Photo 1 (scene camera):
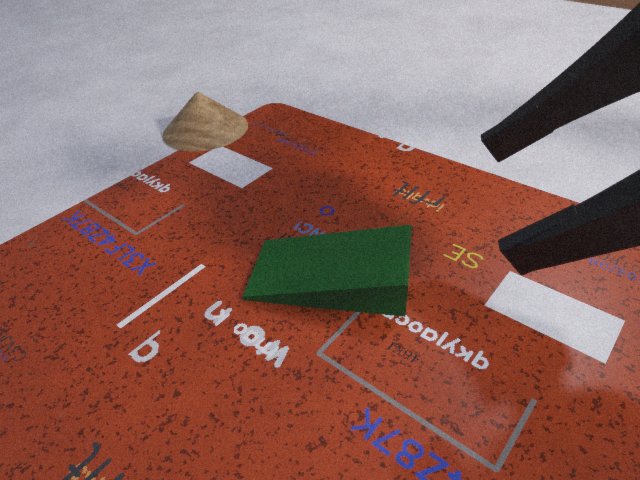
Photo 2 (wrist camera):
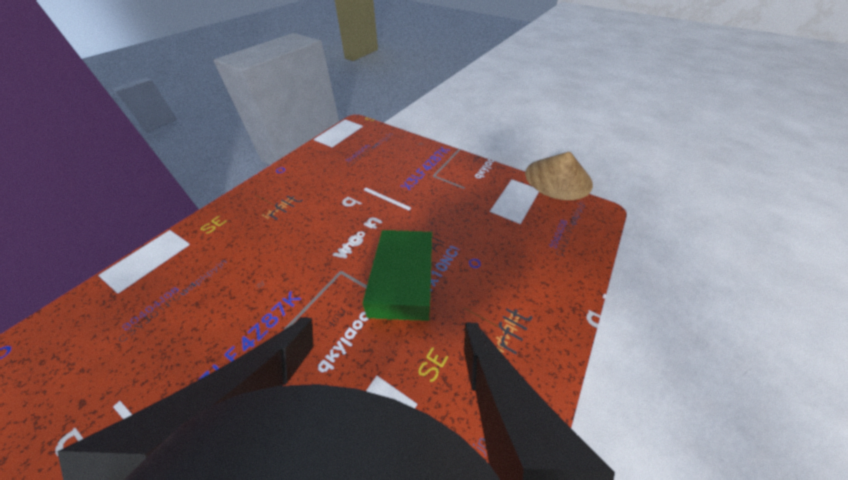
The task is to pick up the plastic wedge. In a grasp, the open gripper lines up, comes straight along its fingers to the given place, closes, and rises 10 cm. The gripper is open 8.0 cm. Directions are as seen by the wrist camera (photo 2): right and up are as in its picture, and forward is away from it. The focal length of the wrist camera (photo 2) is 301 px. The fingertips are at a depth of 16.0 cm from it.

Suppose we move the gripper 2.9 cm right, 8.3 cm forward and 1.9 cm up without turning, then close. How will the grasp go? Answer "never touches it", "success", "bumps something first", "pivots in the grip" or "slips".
bumps something first

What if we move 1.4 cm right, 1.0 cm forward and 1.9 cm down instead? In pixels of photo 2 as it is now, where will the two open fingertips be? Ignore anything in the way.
[345, 359] and [487, 364]

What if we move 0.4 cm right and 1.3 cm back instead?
[311, 341] and [476, 346]
